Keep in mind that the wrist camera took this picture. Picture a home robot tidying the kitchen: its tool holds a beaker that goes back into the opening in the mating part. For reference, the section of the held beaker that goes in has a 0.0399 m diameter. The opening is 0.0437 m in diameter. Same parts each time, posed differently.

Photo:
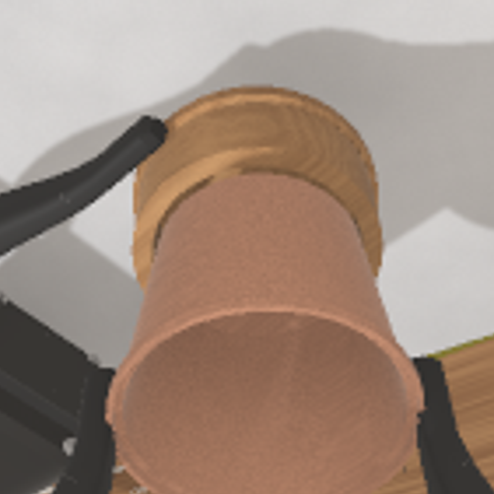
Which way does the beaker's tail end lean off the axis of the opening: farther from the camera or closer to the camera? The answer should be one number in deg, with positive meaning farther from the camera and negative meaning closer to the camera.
0.0
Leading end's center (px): (259, 260)
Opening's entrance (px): (257, 256)
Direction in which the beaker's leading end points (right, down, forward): [0.00, -0.59, 0.81]

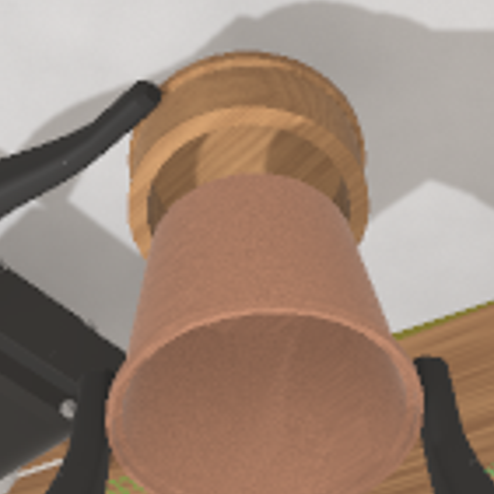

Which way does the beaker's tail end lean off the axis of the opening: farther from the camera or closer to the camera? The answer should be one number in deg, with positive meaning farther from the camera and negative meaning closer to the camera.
0.7
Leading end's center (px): (252, 259)
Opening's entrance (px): (248, 213)
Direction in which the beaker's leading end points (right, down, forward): [-0.03, -0.60, 0.80]
